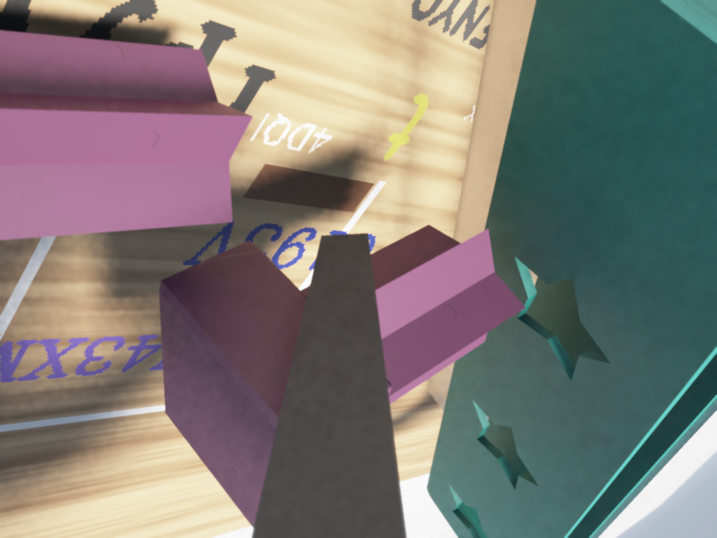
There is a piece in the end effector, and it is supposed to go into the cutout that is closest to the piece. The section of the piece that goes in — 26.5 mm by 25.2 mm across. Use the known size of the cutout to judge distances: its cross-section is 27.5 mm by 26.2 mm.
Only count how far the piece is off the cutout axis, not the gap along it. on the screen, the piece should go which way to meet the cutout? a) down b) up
a
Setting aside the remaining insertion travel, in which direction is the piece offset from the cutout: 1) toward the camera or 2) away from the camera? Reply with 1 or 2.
2
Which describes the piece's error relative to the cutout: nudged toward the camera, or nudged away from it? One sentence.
It's nudged away from the camera.
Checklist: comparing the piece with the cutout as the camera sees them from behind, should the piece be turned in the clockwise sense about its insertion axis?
Yes
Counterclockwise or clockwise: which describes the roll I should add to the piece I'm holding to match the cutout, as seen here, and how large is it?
Clockwise, 3°.
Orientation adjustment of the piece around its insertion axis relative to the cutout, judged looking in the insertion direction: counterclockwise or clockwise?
clockwise
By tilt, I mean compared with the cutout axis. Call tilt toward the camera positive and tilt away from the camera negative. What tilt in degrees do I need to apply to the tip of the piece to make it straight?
+15°
